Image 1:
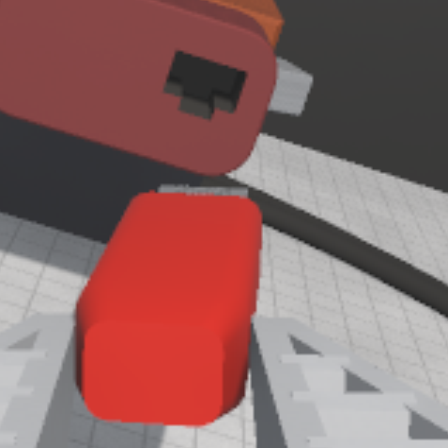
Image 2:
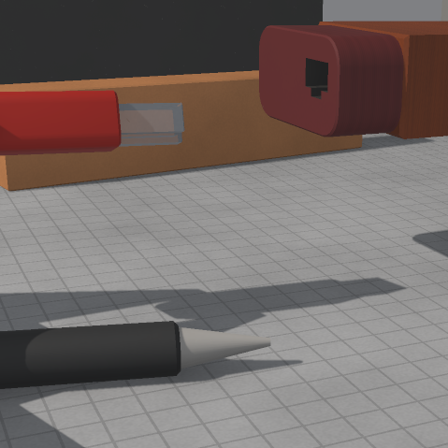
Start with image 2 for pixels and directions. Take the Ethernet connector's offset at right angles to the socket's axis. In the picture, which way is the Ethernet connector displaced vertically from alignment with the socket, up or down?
Down

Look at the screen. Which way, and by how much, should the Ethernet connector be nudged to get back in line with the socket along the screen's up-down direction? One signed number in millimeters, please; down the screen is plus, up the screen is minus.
-9 mm

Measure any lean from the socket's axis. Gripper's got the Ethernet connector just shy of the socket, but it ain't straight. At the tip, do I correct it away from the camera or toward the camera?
Away

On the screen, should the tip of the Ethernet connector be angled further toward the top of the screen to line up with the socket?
Yes

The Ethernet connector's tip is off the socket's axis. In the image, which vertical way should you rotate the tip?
Up
